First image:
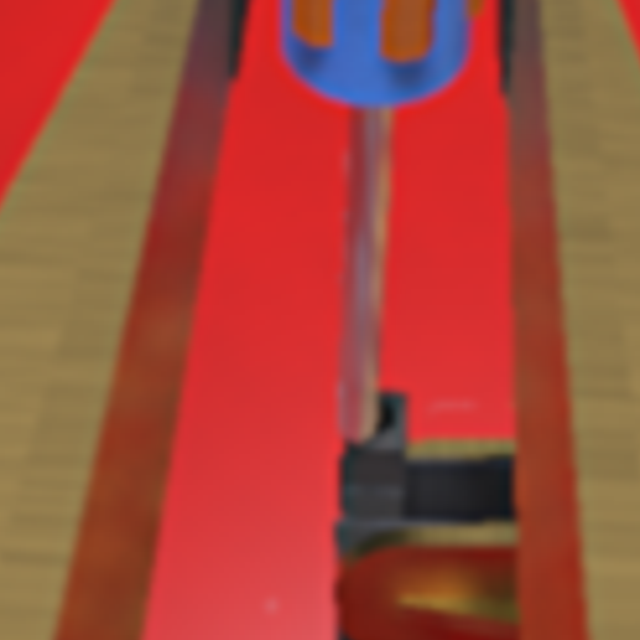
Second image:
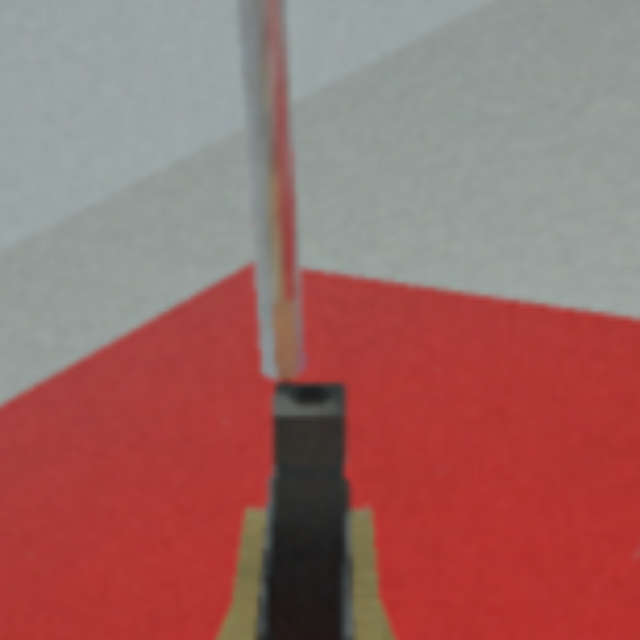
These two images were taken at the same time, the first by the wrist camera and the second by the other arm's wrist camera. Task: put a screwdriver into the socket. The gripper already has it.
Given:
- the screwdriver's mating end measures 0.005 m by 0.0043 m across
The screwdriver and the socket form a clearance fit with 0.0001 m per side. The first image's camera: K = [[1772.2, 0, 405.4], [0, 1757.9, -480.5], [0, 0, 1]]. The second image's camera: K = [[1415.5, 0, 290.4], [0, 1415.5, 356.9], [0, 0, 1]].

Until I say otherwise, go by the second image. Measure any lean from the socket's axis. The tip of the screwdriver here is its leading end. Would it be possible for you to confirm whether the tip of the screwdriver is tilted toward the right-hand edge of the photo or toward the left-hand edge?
It is tilted toward the right-hand edge.
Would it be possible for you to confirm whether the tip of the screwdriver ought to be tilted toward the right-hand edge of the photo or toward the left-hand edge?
It ought to be tilted toward the left-hand edge.
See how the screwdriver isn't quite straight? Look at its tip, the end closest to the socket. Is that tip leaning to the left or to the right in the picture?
Right
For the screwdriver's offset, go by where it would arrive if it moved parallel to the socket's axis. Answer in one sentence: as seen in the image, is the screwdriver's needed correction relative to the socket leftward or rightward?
Its needed correction is rightward.
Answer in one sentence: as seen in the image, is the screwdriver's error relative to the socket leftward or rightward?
Its error is leftward.
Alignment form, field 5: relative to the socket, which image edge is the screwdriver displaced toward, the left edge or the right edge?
Left edge
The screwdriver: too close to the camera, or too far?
Too far
